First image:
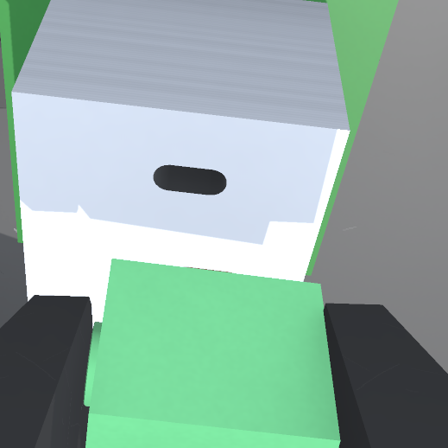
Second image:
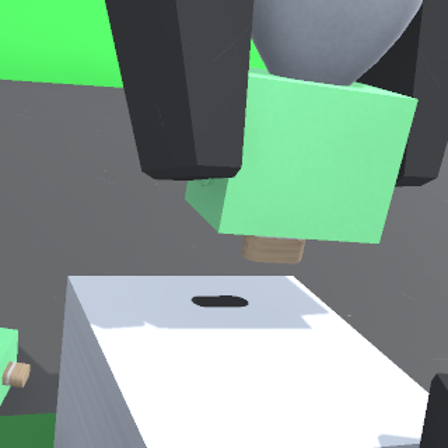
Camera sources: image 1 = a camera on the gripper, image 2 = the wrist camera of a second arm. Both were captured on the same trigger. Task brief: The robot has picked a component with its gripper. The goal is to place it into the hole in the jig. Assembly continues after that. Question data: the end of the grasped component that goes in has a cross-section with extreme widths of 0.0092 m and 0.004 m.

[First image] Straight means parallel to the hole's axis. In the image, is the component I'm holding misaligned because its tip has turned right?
No
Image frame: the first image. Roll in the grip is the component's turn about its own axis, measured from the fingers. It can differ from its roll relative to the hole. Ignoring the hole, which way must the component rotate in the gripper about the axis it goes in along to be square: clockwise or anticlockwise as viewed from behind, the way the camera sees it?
anticlockwise
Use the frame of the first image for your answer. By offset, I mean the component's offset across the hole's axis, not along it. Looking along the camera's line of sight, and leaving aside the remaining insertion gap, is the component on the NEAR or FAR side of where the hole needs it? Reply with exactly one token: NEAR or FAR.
FAR
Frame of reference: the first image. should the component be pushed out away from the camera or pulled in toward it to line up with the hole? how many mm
pulled in toward the camera, 7 mm
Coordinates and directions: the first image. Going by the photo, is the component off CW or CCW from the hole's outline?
It's off 2.5° CW.
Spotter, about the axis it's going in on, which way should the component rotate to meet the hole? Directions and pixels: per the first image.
Counterclockwise
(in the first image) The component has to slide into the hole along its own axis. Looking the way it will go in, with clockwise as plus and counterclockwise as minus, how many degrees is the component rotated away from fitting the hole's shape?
+2.5°
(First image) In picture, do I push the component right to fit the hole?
No
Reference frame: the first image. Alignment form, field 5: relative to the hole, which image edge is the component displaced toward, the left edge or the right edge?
Right edge
